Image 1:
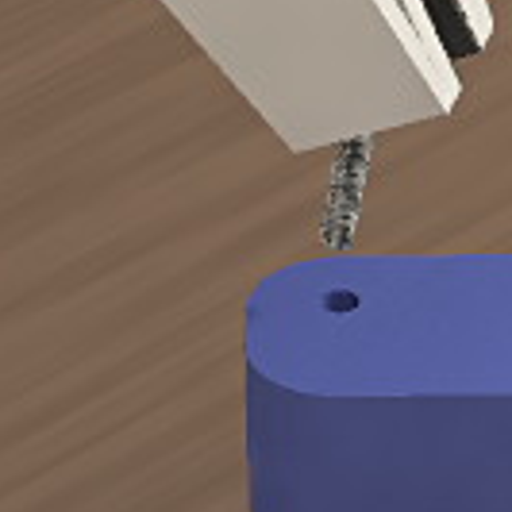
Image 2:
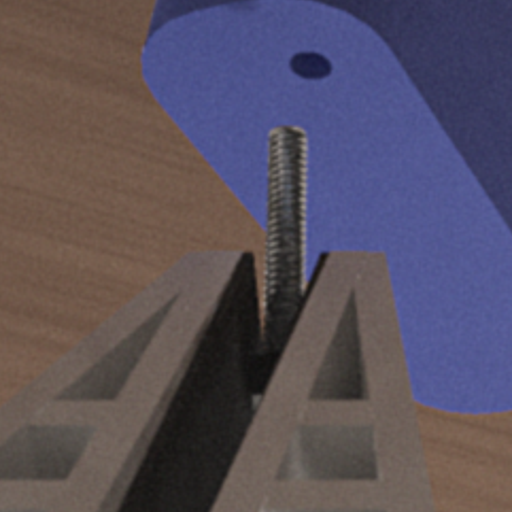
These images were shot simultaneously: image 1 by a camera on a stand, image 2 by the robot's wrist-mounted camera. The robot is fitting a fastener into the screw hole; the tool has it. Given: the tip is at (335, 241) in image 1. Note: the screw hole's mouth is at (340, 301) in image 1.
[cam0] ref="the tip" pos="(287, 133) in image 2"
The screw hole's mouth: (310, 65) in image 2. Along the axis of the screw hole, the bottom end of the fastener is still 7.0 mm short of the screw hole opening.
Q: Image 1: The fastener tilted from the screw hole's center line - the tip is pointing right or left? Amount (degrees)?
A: Left, 10°
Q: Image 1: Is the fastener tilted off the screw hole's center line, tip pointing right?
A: No
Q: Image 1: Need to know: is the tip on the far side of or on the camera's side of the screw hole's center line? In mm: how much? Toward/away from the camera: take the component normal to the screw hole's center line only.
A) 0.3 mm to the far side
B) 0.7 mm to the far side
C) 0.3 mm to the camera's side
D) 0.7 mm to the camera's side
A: D
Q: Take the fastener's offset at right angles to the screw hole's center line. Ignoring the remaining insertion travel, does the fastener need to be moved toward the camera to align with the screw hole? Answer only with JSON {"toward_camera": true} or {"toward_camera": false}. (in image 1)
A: {"toward_camera": false}
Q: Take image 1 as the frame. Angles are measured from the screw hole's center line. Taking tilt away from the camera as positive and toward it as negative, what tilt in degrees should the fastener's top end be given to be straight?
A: -3°
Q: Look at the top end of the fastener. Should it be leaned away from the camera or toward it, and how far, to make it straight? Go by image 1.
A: Toward the camera, 3 degrees
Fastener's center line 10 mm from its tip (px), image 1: (354, 146)
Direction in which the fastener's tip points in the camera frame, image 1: [-0.25, 0.82, 0.52]
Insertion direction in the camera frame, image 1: [-0.08, 0.80, 0.59]
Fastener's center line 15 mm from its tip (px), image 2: (284, 311)
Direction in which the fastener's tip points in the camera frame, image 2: [-0.10, -0.85, 0.52]
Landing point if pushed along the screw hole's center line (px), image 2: (300, 64)
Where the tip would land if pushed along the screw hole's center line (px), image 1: (336, 306)
